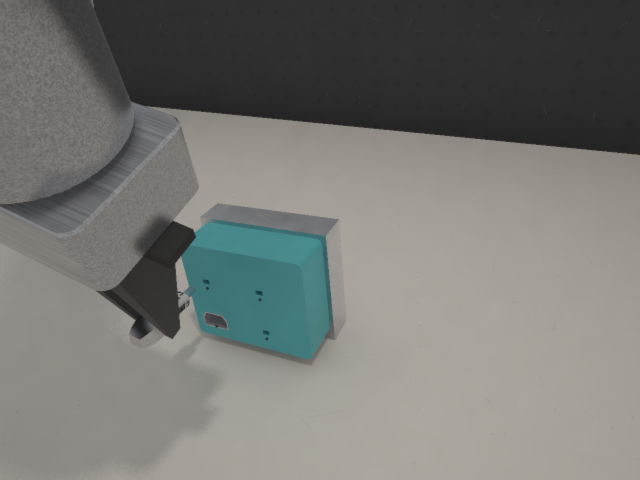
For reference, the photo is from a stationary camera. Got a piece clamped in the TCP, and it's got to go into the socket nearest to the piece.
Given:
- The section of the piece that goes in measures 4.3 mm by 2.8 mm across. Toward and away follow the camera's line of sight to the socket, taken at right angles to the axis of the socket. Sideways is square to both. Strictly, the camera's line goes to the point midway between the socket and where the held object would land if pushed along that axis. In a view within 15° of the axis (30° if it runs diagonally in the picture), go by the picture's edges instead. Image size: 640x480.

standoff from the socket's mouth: 11.6 mm
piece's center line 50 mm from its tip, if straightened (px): x=138, y=340
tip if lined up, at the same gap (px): x=195, y=292

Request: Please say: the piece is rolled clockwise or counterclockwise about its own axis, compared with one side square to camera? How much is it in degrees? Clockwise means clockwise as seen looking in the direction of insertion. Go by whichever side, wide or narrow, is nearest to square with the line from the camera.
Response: Unclear from this view: probably between 5 degrees counterclockwise and 60 degrees counterclockwise. A closer look or another angle would help.
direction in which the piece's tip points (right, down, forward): [0.44, -0.50, 0.75]

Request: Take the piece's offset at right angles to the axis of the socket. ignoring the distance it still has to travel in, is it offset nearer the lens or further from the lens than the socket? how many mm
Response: nearer the lens, 2.4 mm

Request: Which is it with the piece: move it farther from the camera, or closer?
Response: Move it farther from the camera, 2.4 mm.
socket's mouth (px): x=206, y=282

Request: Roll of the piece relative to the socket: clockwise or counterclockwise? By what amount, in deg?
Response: Hard to tell from this view: somewhere between 51 degrees clockwise and 3 degrees counterclockwise. A closer look or another angle would help.

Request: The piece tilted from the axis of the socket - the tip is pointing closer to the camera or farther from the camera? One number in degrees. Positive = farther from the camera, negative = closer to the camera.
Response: -1

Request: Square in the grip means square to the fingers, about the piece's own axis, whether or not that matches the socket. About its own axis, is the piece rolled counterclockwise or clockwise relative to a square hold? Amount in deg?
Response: Unclear from this view: somewhere between 25 degrees clockwise and 30 degrees counterclockwise. I'd look again from closer, or from another side.
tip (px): x=193, y=287
